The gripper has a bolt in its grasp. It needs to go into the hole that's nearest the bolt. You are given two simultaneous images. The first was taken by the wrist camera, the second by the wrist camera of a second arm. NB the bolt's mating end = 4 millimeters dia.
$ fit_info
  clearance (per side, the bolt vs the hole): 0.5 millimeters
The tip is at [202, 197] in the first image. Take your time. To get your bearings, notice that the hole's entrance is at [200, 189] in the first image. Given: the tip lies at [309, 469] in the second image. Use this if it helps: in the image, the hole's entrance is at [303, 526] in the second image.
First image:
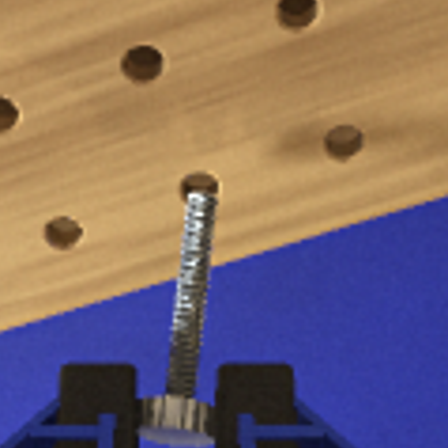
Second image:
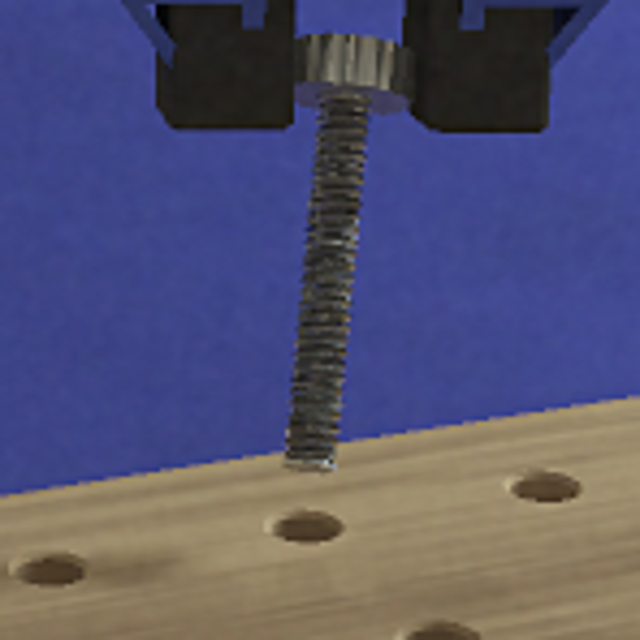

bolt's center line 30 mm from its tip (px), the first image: [175, 430]
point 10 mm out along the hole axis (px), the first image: [202, 235]
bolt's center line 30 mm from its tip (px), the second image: [349, 60]
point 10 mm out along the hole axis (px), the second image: [309, 397]
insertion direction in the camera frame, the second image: [-0.02, 0.95, 0.32]
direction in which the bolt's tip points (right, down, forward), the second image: [-0.11, 0.97, -0.21]
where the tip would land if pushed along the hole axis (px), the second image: [305, 542]
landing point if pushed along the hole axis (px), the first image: [202, 172]

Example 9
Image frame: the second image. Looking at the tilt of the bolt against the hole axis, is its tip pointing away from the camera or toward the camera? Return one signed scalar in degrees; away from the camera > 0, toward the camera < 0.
-31.2

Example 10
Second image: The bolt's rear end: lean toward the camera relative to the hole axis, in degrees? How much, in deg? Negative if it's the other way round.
-31.2

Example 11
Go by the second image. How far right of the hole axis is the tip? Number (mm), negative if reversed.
0

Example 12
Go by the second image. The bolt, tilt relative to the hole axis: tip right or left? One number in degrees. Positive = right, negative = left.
-3.0

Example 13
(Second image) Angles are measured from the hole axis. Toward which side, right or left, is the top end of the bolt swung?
right

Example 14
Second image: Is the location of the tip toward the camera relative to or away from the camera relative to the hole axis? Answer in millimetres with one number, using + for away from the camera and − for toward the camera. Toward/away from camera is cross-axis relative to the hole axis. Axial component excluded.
-3

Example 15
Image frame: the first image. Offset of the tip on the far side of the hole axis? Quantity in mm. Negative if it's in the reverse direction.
-3

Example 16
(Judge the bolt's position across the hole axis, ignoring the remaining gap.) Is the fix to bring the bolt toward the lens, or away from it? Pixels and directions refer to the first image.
Away from the lens, 3 mm.

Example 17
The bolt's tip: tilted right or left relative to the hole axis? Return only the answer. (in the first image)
right

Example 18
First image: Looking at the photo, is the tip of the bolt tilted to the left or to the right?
To the right.
